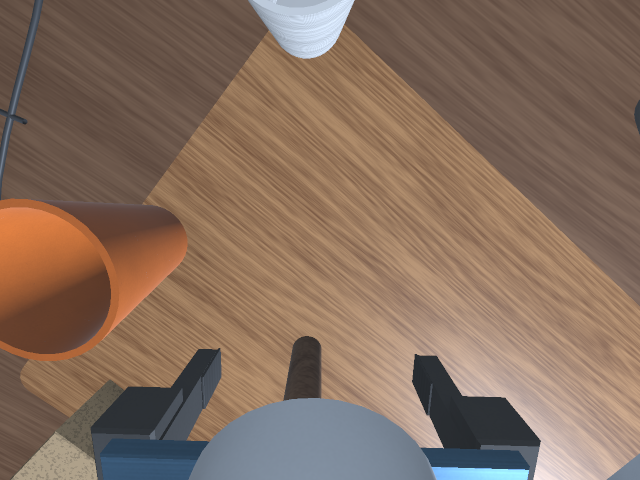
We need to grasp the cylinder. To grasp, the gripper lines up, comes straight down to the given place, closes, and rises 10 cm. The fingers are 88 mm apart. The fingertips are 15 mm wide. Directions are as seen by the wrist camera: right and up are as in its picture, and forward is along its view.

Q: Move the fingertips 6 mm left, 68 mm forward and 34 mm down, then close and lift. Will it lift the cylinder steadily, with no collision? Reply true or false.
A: true

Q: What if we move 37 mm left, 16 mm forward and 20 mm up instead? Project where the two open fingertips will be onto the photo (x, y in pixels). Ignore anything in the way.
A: (158, 310) and (331, 315)

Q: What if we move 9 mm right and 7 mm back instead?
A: (236, 368) and (438, 374)

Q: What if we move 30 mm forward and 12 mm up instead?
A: (238, 318) and (397, 323)

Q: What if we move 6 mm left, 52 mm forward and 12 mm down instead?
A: (237, 349) and (377, 353)
